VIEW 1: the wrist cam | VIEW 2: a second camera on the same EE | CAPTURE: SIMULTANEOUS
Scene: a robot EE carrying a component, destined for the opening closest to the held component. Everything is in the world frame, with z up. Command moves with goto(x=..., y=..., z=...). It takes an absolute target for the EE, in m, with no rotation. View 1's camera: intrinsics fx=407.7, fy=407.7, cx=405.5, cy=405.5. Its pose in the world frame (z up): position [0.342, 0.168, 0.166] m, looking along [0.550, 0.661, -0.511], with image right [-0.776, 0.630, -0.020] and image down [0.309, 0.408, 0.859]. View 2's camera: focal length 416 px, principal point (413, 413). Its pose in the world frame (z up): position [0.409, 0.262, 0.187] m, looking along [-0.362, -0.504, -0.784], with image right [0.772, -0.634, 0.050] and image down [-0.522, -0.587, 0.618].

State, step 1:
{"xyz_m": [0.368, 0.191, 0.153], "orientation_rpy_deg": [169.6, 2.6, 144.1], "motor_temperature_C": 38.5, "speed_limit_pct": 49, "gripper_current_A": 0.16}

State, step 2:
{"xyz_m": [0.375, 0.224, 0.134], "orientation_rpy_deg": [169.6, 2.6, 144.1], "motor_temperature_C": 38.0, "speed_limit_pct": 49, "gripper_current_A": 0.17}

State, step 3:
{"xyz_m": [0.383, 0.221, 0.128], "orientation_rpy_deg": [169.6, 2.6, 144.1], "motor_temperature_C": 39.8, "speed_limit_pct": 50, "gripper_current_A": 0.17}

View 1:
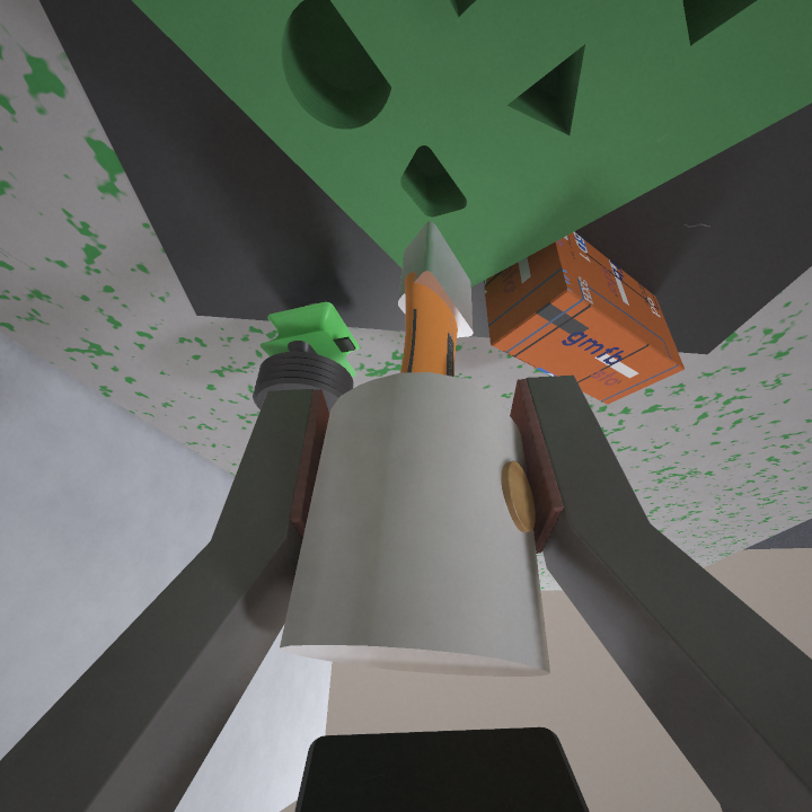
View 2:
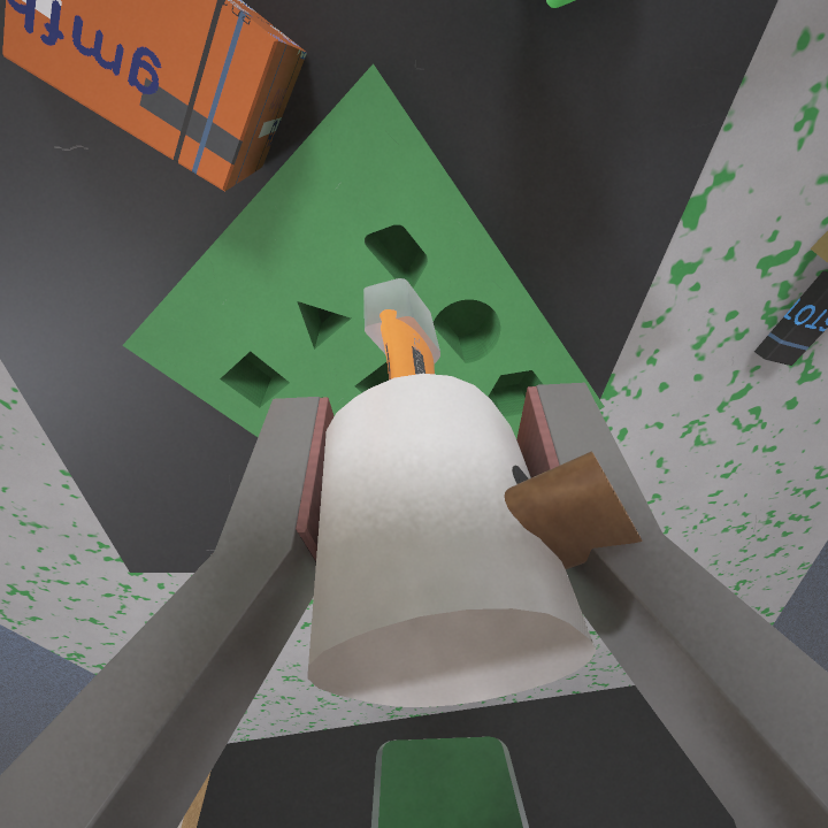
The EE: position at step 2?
[0.375, 0.224, 0.134]

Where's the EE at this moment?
[0.383, 0.221, 0.128]

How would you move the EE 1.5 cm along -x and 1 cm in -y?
goto(x=0.368, y=0.211, z=0.128)

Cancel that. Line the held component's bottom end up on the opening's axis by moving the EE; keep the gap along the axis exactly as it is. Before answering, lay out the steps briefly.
Now at [0.383, 0.221, 0.128]
Move by [0.002, 0.001, 0.000]
x: 0.383 + 0.002 = 0.385
y: 0.221 + 0.001 = 0.222
z: 0.128 + 0.000 = 0.128
=> goto(x=0.385, y=0.222, z=0.128)
